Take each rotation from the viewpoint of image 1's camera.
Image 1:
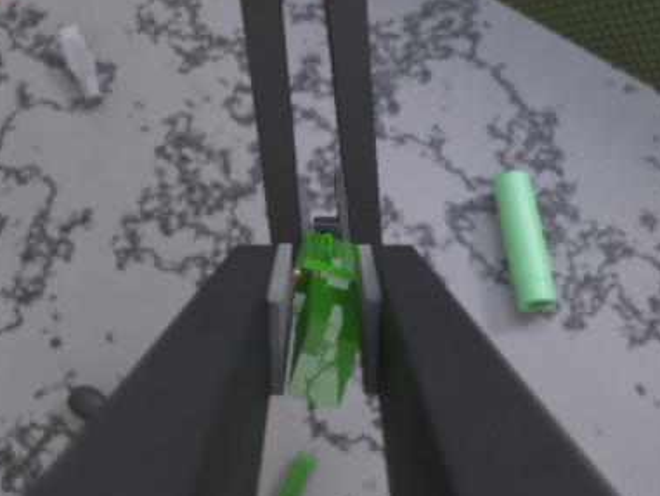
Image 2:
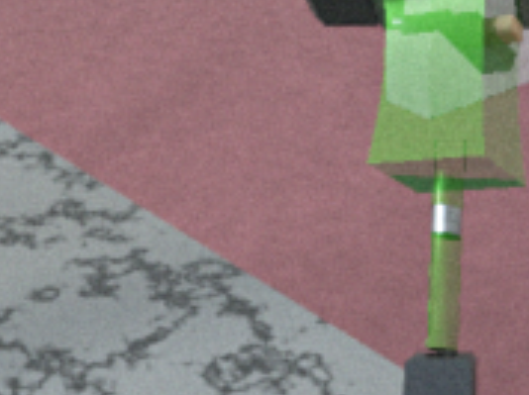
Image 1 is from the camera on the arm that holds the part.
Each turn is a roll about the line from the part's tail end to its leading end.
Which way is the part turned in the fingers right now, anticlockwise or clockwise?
clockwise
